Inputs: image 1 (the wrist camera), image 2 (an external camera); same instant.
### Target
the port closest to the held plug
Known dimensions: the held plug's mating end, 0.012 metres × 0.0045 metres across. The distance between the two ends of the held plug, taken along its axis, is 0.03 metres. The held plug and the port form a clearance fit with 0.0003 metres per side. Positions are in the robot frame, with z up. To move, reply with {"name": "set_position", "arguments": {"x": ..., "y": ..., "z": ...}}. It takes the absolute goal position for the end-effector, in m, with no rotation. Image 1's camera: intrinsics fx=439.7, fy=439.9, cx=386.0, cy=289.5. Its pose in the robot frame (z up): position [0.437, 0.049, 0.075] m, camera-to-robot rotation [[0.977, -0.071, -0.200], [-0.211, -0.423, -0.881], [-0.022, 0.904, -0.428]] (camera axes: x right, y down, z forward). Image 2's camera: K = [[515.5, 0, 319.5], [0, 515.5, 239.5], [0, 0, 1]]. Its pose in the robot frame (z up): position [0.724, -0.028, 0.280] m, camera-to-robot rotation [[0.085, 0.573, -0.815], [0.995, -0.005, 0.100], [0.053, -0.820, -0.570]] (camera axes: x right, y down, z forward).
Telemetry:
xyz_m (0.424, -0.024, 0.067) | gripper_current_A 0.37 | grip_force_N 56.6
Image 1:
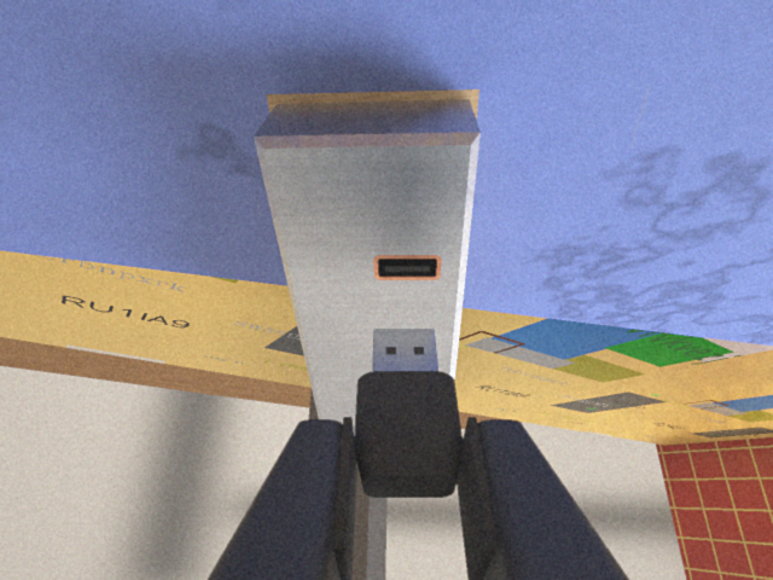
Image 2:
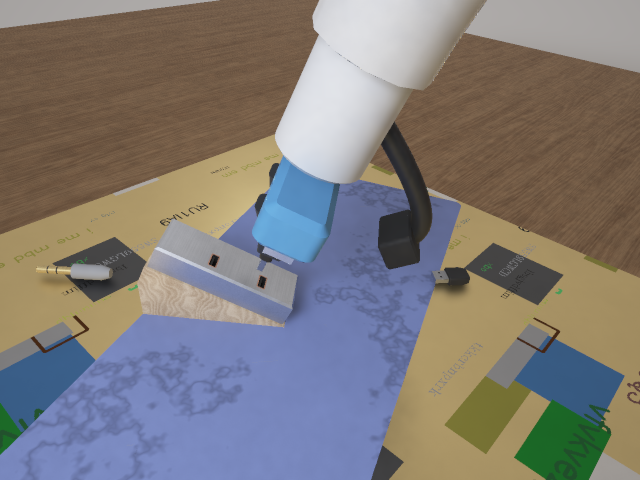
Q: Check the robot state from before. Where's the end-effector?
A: (0.424, -0.024, 0.067)

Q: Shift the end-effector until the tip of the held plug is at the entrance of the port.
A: {"name": "set_position", "arguments": {"x": 0.425, "y": -0.023, "z": 0.052}}

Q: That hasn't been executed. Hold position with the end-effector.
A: {"name": "set_position", "arguments": {"x": 0.424, "y": -0.024, "z": 0.067}}
